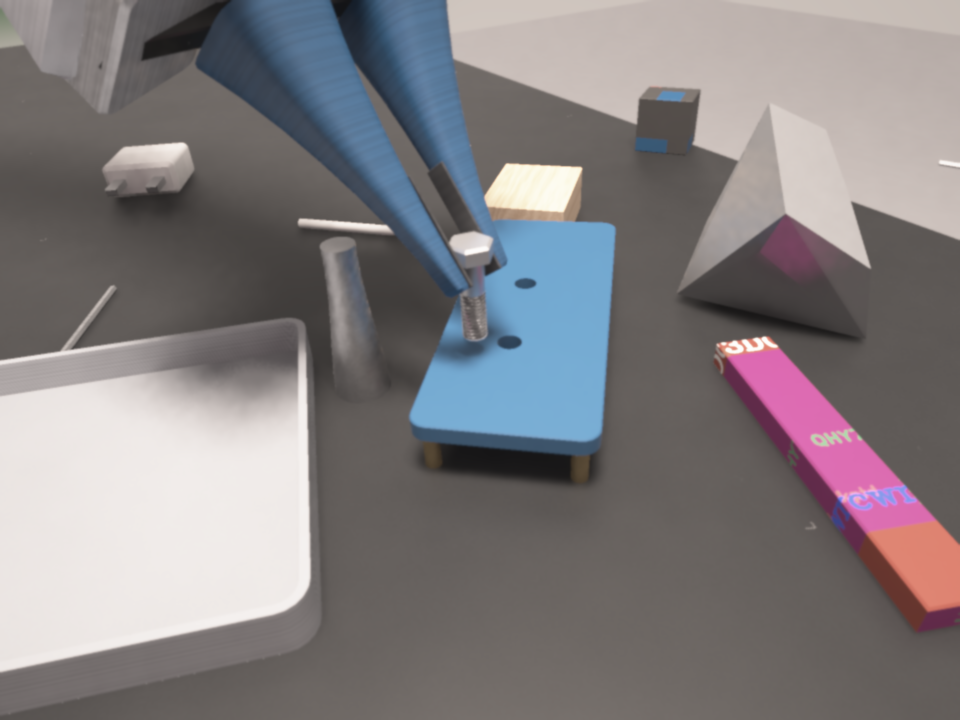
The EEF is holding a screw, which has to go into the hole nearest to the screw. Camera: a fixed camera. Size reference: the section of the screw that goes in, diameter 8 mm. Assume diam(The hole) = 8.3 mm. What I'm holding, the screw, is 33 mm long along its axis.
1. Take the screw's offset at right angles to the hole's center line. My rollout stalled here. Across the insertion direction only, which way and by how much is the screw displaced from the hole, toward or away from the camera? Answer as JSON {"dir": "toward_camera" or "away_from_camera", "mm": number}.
{"dir": "toward_camera", "mm": 4.8}

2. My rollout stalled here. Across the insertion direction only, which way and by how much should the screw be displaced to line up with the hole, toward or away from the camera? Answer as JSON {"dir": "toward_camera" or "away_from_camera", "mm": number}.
{"dir": "away_from_camera", "mm": 4.8}

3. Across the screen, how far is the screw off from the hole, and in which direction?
11.1 mm to the left

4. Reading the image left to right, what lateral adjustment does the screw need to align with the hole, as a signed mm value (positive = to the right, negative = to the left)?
+11.1 mm
